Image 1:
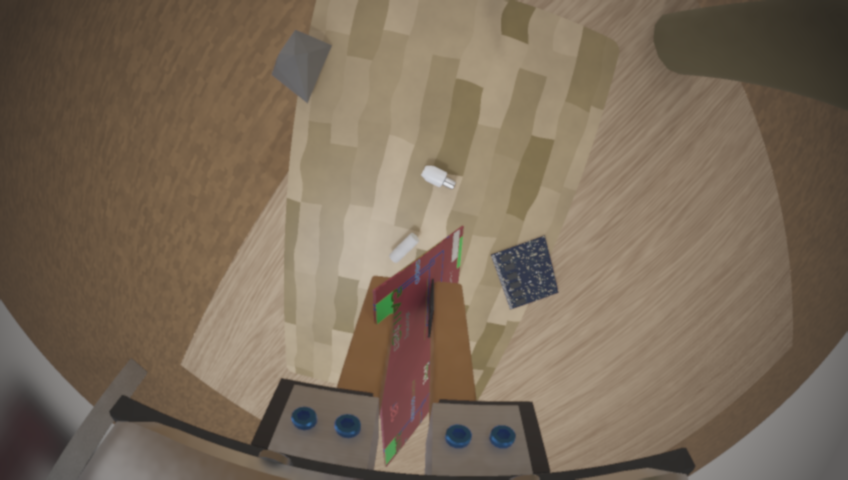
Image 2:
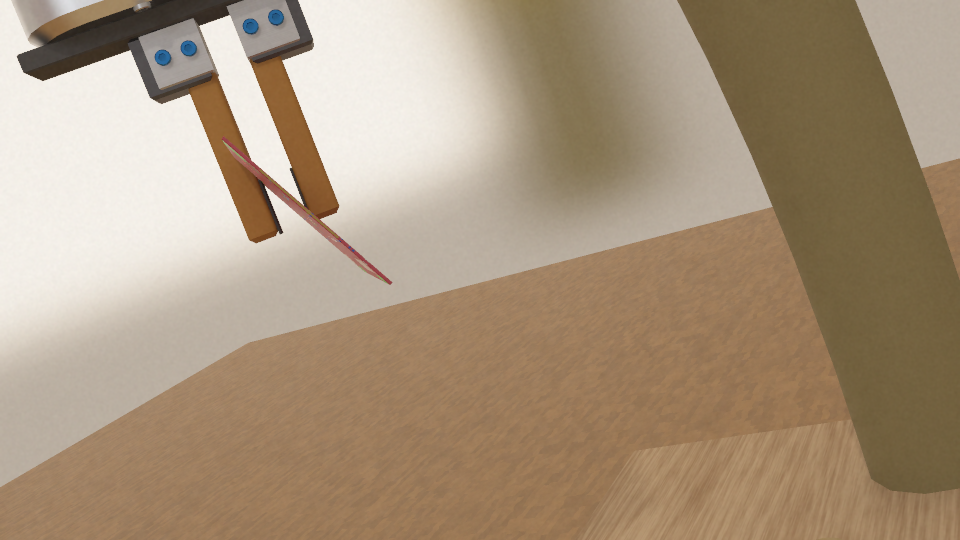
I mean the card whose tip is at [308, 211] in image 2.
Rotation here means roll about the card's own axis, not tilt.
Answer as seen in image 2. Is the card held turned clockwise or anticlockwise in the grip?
Anticlockwise
